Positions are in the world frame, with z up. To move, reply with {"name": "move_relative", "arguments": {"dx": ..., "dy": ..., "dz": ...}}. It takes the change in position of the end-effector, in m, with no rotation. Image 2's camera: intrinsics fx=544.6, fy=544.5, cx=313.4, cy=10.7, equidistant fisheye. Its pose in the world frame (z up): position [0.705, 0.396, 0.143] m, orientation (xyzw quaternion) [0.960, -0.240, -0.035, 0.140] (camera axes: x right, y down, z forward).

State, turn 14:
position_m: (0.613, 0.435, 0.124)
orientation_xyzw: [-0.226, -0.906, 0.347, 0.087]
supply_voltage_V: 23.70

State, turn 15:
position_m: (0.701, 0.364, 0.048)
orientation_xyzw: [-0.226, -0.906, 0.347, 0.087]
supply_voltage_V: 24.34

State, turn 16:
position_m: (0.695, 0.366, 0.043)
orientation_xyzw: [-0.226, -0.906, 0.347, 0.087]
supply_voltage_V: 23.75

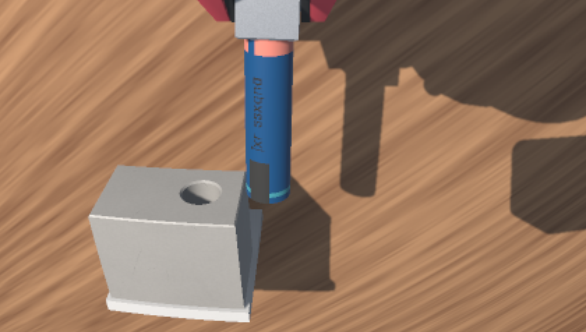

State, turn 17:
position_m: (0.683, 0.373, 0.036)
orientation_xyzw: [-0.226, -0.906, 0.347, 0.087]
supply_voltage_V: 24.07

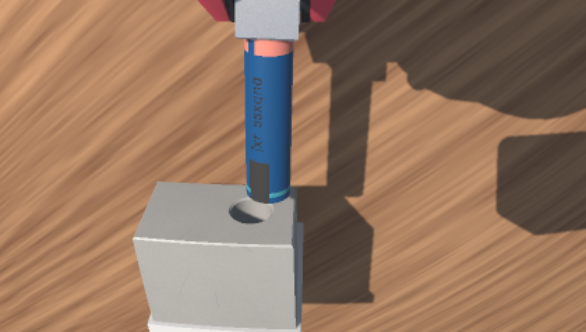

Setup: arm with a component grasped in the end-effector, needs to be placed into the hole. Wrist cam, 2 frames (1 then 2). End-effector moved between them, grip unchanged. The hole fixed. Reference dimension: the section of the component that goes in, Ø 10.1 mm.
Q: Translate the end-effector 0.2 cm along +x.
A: {"name": "move_relative", "arguments": {"dx": 0.002, "dy": 0.000, "dz": 0.000}}

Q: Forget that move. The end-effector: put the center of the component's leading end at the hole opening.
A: {"name": "move_relative", "arguments": {"dx": -0.009, "dy": -0.007, "dz": -0.006}}

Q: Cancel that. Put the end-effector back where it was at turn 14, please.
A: {"name": "move_relative", "arguments": {"dx": -0.070, "dy": 0.062, "dz": 0.088}}

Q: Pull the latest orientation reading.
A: [-0.226, -0.906, 0.347, 0.087]
